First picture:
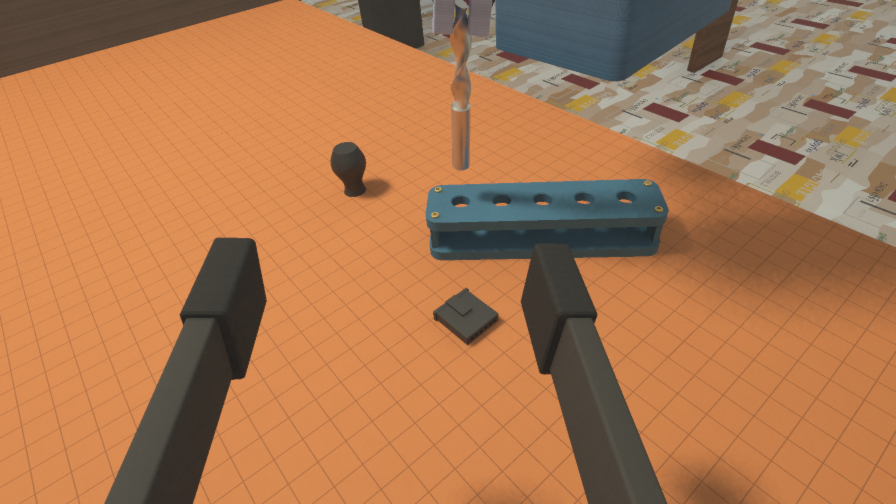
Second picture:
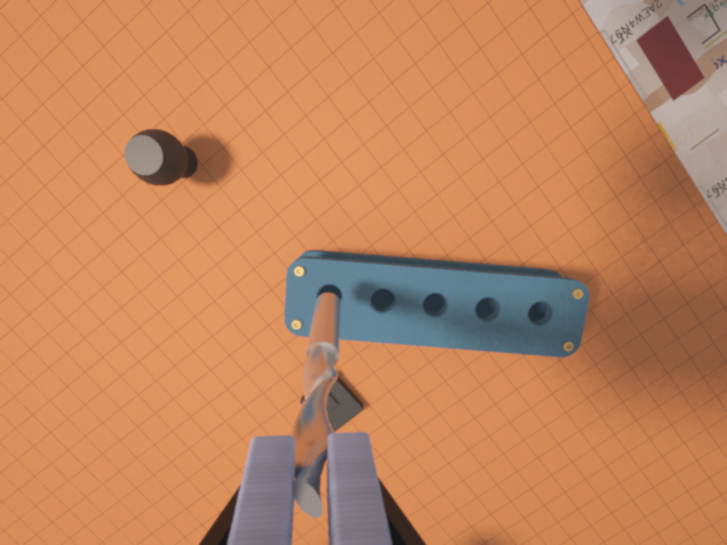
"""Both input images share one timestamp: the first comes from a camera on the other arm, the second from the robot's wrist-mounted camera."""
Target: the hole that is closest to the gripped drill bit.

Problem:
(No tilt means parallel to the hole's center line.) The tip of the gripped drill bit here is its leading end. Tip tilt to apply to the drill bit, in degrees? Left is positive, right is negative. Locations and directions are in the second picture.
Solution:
-3°
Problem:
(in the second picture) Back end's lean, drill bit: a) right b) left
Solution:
a
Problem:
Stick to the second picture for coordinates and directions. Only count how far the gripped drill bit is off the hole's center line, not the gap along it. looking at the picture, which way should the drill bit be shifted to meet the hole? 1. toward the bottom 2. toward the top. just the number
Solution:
1
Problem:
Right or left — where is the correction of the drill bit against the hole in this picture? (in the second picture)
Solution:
Left
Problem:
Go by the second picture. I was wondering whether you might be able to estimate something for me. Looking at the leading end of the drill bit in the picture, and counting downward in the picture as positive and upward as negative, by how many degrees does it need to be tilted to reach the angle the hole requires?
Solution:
+9°
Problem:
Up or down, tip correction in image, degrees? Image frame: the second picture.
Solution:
Down 9°
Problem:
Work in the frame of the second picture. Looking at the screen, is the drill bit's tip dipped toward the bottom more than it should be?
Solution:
No
